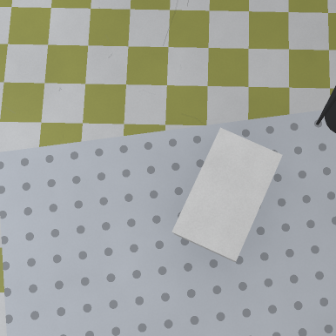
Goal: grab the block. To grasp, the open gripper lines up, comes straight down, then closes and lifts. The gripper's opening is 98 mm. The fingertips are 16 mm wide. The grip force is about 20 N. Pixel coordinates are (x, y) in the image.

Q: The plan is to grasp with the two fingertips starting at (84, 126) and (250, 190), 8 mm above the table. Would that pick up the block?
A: No.
